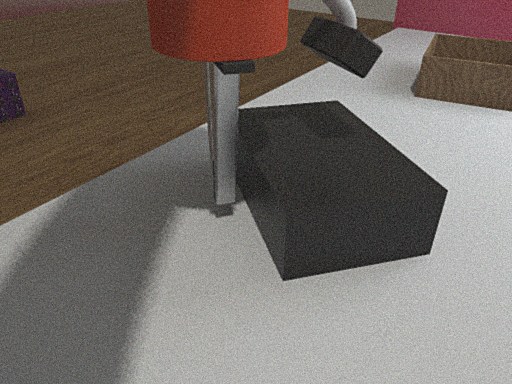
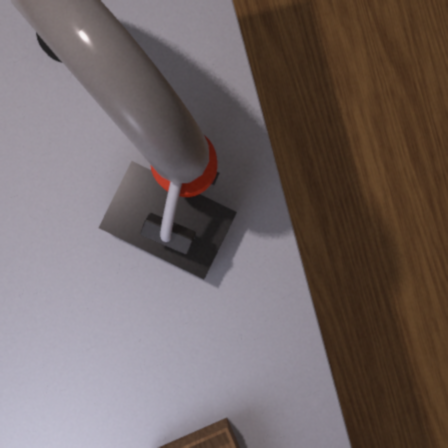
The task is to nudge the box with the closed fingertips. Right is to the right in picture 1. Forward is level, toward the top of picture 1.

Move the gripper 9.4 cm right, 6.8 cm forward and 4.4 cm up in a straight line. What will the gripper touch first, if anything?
The box
